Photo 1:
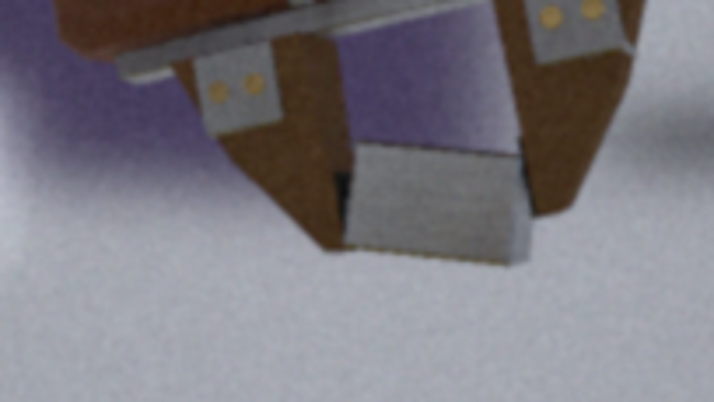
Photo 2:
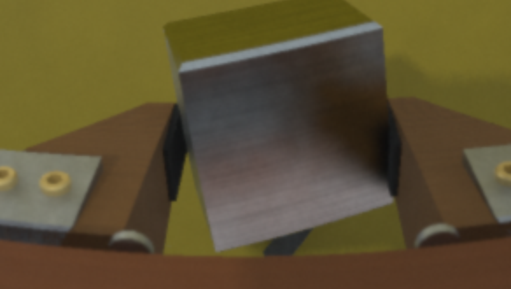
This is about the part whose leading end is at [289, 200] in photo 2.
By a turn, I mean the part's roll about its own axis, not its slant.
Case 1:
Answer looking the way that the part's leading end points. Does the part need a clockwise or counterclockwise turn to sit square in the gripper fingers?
Clockwise

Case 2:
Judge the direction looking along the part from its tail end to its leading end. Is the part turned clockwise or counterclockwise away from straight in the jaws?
Counterclockwise

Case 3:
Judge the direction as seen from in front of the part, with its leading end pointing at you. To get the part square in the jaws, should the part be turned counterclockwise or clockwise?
Counterclockwise

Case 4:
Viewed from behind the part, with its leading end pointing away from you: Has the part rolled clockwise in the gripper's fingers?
No
